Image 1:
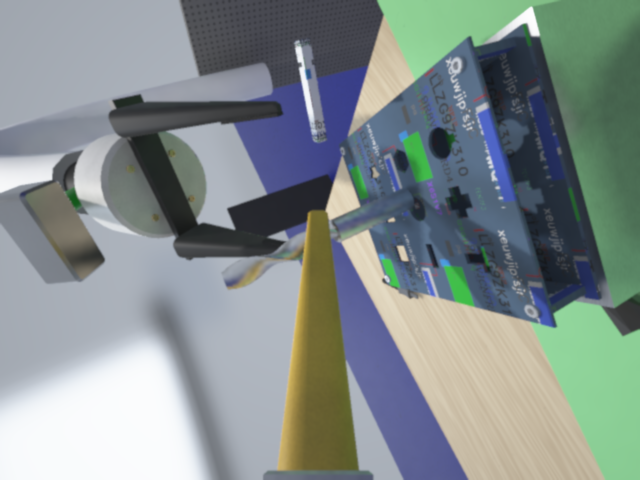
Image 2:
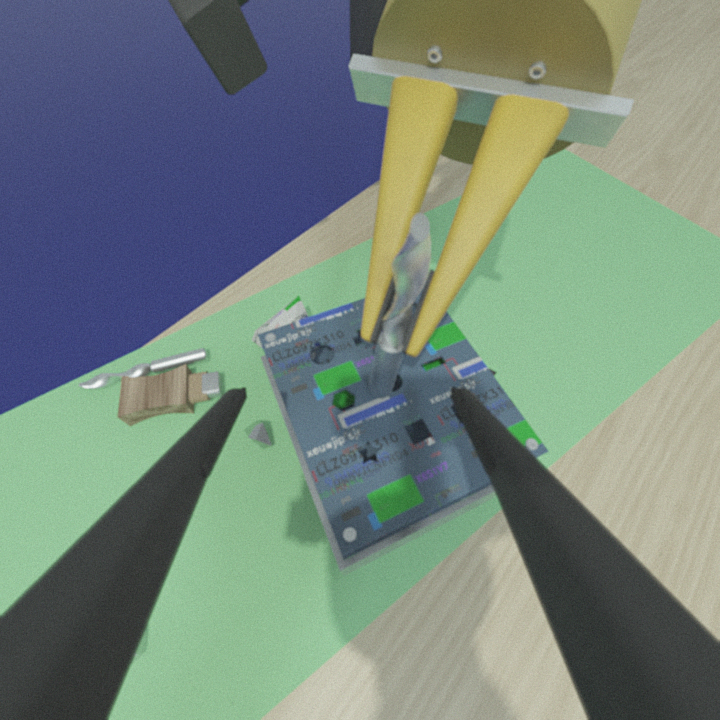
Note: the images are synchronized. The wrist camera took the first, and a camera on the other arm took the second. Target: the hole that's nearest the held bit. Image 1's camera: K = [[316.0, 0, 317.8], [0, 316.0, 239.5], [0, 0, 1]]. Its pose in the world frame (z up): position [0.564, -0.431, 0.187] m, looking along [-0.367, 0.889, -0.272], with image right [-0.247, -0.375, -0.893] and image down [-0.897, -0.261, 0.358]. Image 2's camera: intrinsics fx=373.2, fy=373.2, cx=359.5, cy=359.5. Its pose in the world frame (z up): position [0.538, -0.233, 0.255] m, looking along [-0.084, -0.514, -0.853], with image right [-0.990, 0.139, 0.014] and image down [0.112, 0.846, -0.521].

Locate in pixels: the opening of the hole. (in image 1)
[416, 209]
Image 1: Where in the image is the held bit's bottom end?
[408, 197]
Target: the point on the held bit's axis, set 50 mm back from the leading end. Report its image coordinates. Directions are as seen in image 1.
[314, 240]
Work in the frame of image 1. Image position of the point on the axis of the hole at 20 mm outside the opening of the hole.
[381, 224]
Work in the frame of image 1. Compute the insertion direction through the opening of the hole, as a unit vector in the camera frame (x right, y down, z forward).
[0.89, -0.36, 0.27]
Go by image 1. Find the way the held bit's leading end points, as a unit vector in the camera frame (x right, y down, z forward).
[0.88, -0.40, 0.24]
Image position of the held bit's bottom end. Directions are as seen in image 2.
[380, 388]
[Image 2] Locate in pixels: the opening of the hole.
[390, 381]
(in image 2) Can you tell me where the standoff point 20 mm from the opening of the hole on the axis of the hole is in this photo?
[394, 358]
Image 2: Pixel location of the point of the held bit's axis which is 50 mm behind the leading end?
[396, 323]
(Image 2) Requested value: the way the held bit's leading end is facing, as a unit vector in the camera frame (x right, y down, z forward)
[-0.07, 0.52, 0.85]
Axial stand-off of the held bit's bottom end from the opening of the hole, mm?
1 mm
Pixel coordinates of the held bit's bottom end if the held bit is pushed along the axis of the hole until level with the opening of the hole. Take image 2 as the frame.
[380, 389]
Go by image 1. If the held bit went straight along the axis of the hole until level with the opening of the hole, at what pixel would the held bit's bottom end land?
[410, 197]
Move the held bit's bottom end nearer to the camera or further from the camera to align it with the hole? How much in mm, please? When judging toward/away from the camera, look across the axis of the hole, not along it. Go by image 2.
further, 5 mm
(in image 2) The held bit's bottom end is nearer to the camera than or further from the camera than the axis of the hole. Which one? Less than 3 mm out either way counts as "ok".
nearer
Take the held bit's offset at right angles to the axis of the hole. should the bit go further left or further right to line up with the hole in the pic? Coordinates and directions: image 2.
further right
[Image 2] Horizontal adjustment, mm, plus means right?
4 mm
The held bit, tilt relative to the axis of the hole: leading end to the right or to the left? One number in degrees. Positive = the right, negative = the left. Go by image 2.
-3
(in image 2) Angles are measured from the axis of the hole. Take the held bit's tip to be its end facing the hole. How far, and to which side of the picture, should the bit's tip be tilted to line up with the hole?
3° to the right
